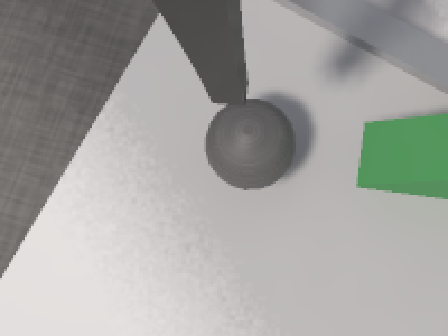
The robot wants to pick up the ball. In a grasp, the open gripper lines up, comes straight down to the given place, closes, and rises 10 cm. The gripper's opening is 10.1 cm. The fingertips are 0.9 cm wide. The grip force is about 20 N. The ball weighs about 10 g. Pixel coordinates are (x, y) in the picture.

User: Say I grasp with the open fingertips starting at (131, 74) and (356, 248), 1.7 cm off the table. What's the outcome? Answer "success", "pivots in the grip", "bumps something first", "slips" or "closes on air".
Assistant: success
